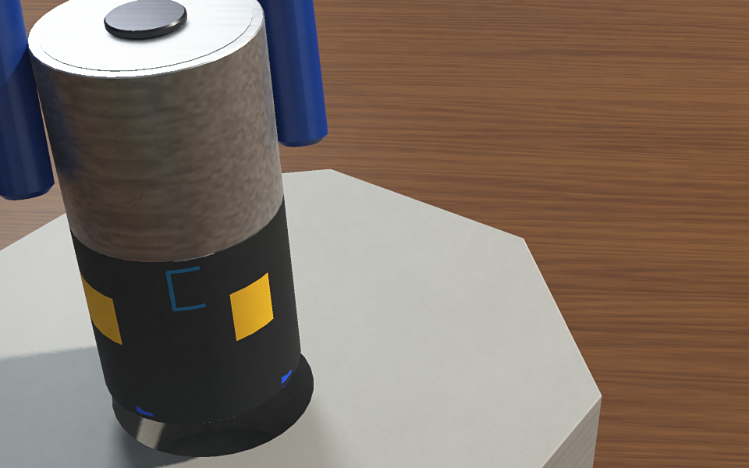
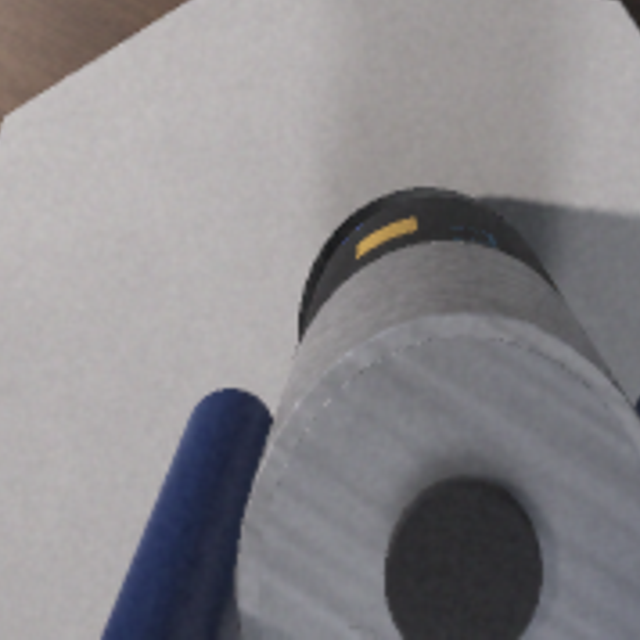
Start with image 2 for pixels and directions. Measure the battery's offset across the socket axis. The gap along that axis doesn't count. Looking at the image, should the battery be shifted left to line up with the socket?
Yes

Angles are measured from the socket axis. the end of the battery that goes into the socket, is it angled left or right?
left
